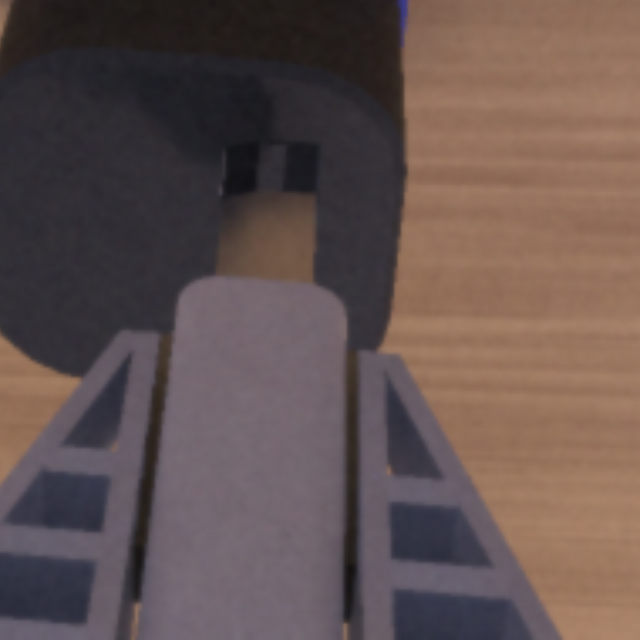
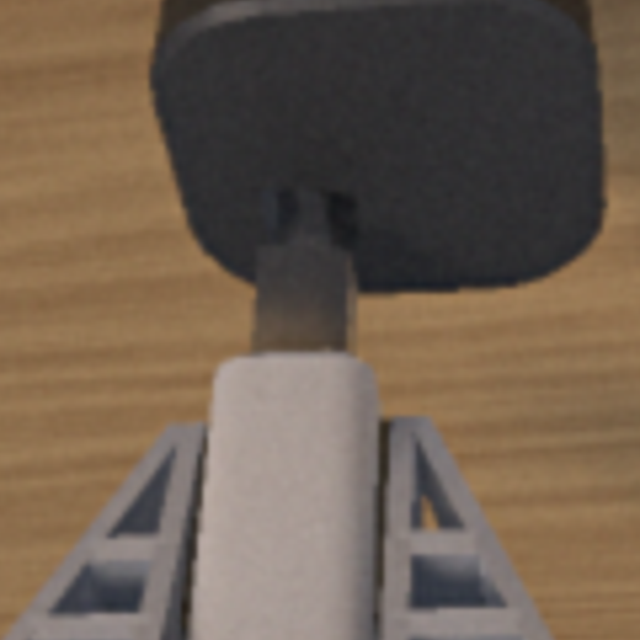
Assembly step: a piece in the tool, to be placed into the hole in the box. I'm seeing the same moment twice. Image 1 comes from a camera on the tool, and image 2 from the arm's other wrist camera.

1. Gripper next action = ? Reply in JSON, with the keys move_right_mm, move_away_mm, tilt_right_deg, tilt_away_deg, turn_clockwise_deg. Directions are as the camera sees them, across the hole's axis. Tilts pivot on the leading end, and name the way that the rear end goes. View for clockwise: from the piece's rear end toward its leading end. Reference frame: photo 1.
{"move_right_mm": 0.0, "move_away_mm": 0.0, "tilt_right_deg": 0, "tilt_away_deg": 0, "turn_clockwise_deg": 0}
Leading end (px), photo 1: (267, 226)
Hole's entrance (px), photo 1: (270, 180)
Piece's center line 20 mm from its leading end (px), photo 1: (252, 441)
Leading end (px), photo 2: (309, 271)
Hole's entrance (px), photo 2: (312, 221)
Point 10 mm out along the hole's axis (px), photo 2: (307, 323)
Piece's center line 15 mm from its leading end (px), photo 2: (301, 440)
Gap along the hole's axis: 5 mm
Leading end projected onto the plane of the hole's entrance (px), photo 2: (312, 221)
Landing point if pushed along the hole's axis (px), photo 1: (270, 180)

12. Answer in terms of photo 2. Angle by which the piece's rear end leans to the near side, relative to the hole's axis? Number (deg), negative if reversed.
0
